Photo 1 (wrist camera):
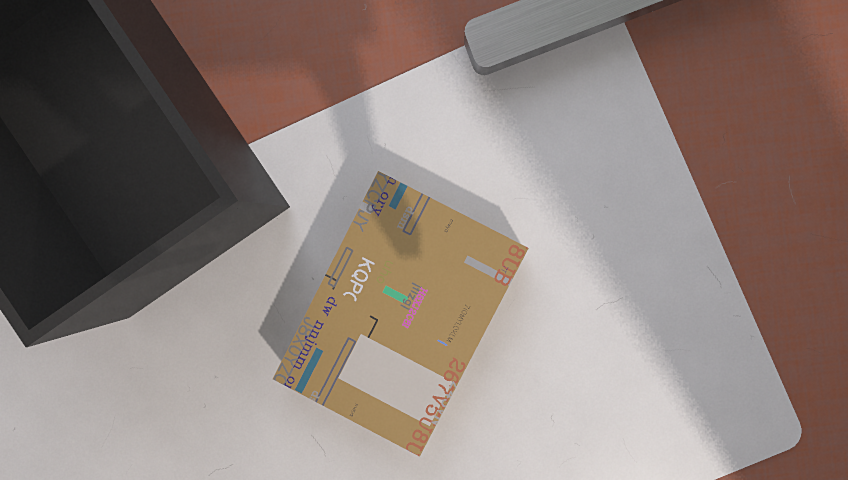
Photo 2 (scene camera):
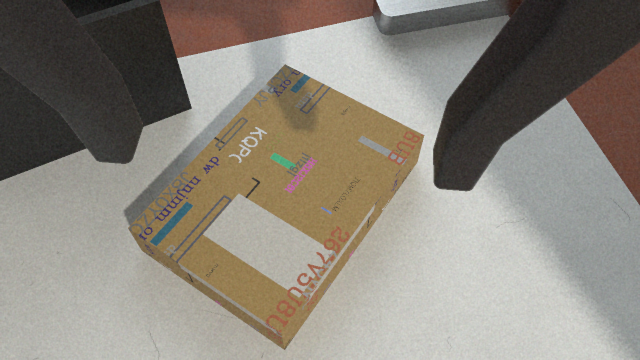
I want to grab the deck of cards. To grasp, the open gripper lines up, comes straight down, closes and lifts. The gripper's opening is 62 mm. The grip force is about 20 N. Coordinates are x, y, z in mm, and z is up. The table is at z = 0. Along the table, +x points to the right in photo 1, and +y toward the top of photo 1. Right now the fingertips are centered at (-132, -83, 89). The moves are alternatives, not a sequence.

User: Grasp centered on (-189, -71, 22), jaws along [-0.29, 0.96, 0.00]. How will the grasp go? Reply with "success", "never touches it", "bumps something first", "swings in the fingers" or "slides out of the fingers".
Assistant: never touches it

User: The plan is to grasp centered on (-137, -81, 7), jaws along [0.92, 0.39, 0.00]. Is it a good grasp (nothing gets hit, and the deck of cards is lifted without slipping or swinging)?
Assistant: No

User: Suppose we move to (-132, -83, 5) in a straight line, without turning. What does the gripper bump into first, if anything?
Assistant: The deck of cards

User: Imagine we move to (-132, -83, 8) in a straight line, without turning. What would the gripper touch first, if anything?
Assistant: The deck of cards
